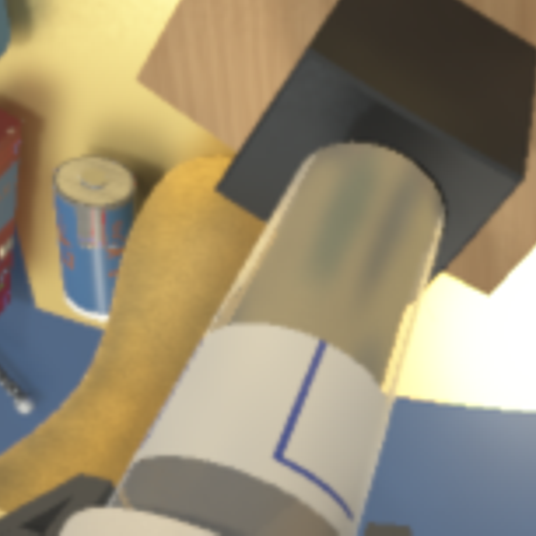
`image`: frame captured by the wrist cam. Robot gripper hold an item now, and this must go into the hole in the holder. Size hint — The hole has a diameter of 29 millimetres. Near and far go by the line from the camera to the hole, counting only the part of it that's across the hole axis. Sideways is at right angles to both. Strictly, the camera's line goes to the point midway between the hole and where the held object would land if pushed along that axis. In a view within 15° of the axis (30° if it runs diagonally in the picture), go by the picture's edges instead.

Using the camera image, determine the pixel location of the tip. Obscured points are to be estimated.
[369, 202]
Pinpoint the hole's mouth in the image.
[371, 204]
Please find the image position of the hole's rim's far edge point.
[352, 255]
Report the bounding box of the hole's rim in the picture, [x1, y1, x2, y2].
[297, 141, 447, 261]
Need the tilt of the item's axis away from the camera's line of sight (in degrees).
38
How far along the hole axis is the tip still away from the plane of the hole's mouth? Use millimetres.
11.3 mm
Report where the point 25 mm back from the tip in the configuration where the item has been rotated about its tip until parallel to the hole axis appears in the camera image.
[334, 293]
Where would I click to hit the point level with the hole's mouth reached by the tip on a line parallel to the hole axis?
[382, 167]
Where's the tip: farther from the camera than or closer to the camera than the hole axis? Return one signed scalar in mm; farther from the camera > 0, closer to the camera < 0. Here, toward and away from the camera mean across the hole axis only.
-9.4
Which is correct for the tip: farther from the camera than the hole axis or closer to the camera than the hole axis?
Closer
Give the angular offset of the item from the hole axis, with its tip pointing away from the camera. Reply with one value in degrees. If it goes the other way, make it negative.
1
